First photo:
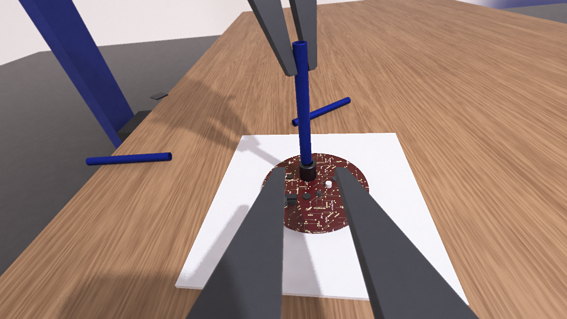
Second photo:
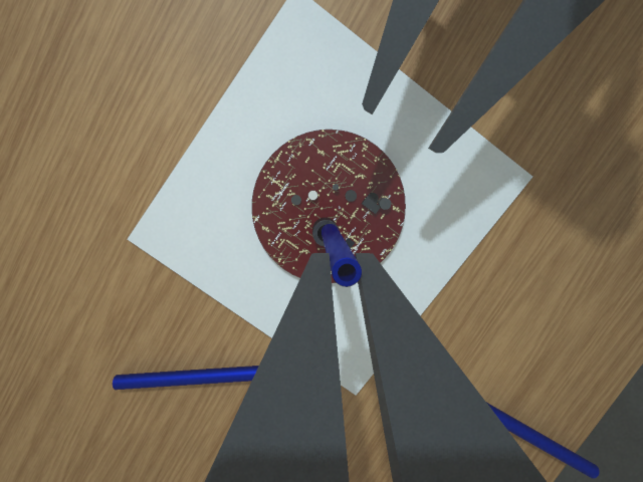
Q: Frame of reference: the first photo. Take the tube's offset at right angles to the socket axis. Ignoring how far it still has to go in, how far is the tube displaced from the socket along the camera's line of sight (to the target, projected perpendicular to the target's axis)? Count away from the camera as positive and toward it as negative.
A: -2.0 mm
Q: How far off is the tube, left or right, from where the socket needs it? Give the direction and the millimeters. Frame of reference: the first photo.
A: 1.0 mm left
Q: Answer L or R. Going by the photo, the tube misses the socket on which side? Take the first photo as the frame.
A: L
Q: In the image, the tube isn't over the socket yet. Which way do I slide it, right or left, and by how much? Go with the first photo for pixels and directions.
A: Right, 1.0 mm
